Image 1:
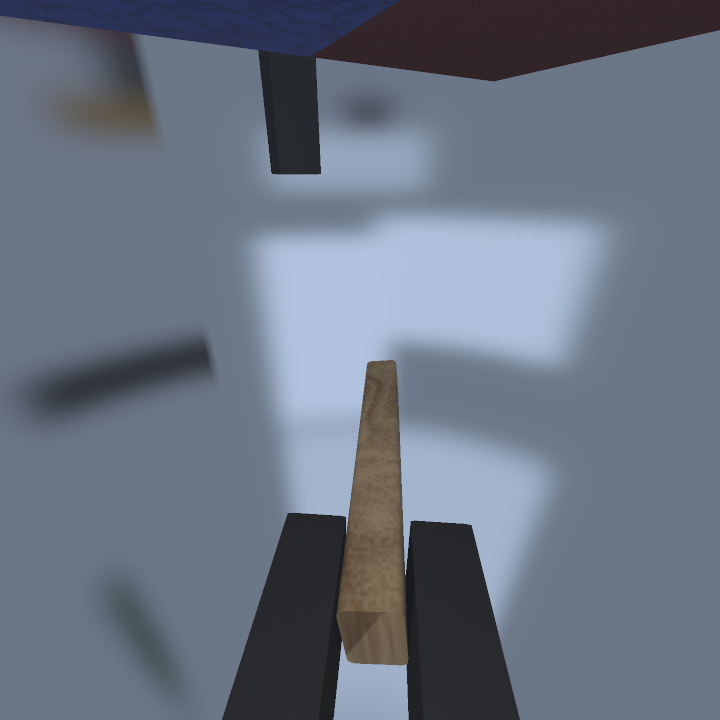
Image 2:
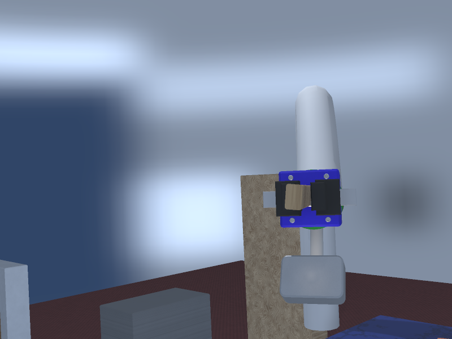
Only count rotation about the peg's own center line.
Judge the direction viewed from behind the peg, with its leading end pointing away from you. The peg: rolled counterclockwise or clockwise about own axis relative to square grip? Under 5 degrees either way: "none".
Counterclockwise
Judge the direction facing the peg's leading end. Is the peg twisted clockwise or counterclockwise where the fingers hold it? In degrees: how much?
Clockwise, 6 degrees
